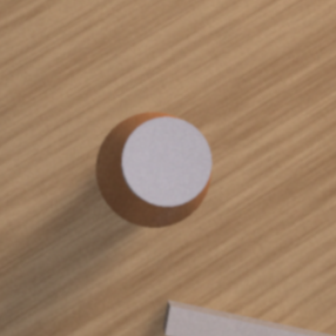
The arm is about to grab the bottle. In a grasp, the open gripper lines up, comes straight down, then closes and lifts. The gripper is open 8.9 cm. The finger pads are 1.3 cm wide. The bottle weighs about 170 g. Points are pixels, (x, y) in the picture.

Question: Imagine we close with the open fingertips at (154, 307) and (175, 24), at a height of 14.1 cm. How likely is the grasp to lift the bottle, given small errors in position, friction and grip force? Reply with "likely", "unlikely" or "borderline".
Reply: borderline
